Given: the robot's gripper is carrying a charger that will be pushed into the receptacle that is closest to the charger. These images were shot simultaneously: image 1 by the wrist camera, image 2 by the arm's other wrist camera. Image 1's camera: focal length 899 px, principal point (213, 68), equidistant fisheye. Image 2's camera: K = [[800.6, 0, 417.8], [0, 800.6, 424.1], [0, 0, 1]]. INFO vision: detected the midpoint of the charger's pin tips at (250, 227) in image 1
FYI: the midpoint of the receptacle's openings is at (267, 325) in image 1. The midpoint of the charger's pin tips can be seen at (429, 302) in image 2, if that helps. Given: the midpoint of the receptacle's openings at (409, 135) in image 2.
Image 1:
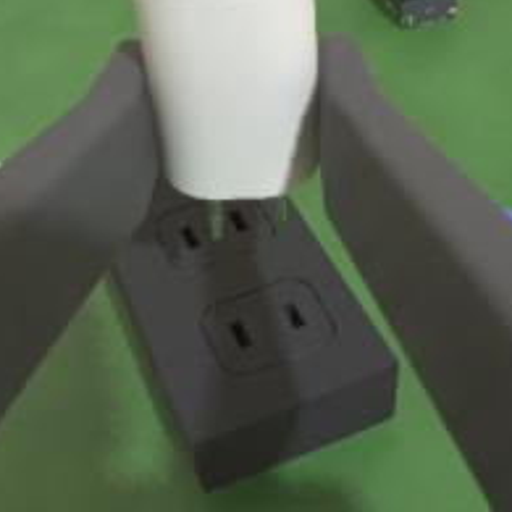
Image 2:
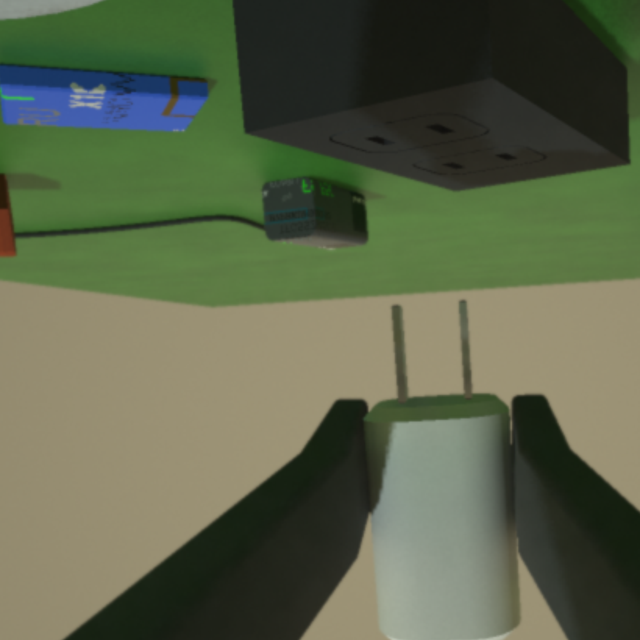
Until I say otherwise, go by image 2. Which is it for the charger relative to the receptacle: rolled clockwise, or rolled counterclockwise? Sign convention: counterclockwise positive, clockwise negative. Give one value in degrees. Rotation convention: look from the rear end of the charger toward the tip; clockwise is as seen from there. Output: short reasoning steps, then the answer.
Across its tip, its midline runs from (392, 305) to (466, 300)
Matched to the receptacle, that would run from (397, 305) to (463, 300)
So it's rolled about 24° clockwise
=> -24
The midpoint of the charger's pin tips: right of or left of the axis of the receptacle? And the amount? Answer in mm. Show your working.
Tip at (429, 302), receptacle at (409, 135)
Gap along the axis ≈ 31.1 mm
Pushed straight in, it lands at (418, 134)
Its miss has a component of 8.7 px right
Scale that way ≈ 5.36 px/mm
Offset = 8.7 / 5.36 = 1.6 mm
=> Right, 1.6 mm
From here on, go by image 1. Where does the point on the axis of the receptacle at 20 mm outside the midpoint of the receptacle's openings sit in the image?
(261, 265)
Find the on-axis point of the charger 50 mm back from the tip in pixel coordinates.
(227, 12)
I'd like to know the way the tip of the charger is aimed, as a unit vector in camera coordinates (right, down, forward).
[0.10, 0.81, 0.58]
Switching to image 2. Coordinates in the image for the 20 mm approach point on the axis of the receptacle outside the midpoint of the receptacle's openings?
(417, 244)
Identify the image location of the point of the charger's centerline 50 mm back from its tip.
(446, 556)
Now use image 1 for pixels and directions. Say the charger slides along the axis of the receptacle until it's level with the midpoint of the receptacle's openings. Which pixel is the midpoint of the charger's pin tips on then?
(260, 323)
